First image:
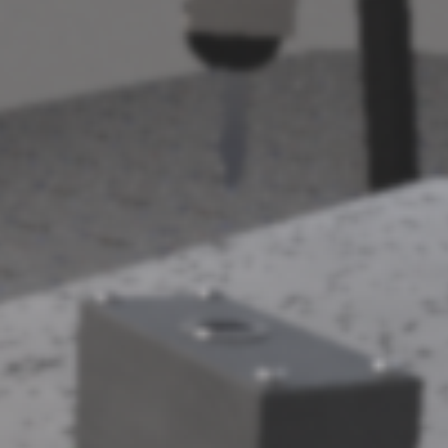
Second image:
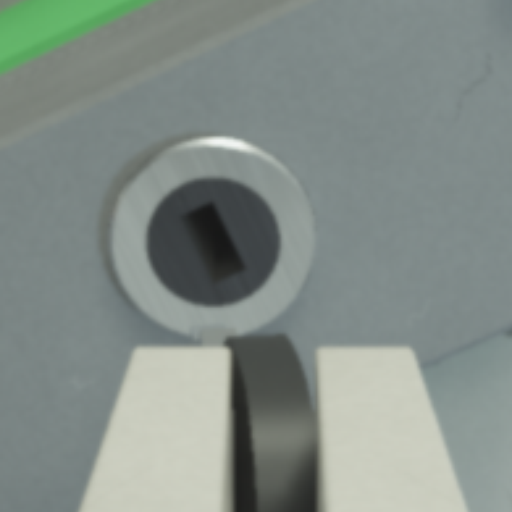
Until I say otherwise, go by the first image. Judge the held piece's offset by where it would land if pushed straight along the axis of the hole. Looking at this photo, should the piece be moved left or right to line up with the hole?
It should be moved right.
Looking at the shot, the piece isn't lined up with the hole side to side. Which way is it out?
Left
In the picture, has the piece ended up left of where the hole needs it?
Yes
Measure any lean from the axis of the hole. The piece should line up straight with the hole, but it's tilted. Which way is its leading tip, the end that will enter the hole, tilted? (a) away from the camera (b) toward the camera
b
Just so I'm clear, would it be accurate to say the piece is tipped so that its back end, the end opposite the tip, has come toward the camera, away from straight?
No
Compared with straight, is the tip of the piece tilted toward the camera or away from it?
The tip is tilted 6.1° toward the camera.
